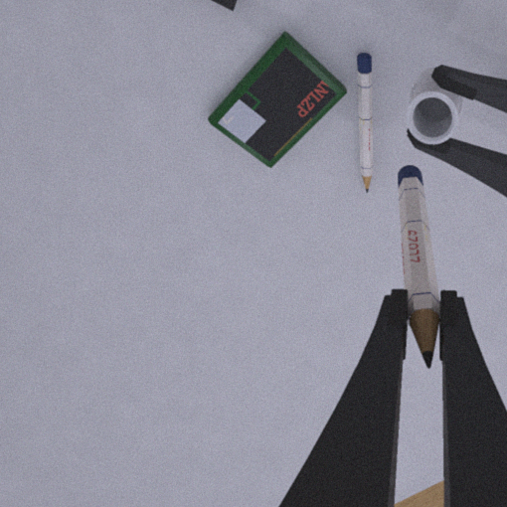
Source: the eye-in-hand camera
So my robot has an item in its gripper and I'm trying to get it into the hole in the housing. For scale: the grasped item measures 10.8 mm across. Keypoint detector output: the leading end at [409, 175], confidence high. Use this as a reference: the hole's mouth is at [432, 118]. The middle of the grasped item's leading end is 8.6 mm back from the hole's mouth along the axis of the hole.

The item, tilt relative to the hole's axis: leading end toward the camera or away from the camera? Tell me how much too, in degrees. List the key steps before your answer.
If it were straight, the item would be seen about 21° from end-on
It's seen about 25° from end-on
Its rear end leans 25 - 21 = 4° away from the camera, so its leading end points toward the camera
=> 4° toward
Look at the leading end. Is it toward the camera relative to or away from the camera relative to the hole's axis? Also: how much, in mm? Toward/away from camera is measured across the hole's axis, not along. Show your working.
Leading end at [409, 175], hole at [432, 118]
Gap along the axis ≈ 8.6 mm
Pushed straight in, it lands at [411, 168]
Its miss has a component of 53.8 px away from the camera
Scale that way ≈ 2.25 px/mm
Offset = 53.8 / 2.25 = 23.9 mm
=> 23.9 mm away
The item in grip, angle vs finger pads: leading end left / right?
left
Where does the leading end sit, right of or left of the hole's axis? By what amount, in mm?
3.7 mm left
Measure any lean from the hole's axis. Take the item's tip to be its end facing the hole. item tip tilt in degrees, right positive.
-9
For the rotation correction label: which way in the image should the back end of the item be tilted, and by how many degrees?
Left, 9°
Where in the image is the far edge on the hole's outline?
[427, 137]
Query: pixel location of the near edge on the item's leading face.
[411, 166]
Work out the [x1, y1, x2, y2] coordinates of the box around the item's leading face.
[399, 166, 419, 184]
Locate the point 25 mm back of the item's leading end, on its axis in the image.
[412, 202]
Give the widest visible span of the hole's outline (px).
40
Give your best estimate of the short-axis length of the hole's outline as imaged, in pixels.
39
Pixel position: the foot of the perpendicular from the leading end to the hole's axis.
[431, 124]
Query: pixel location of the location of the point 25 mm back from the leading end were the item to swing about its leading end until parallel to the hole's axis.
[403, 197]
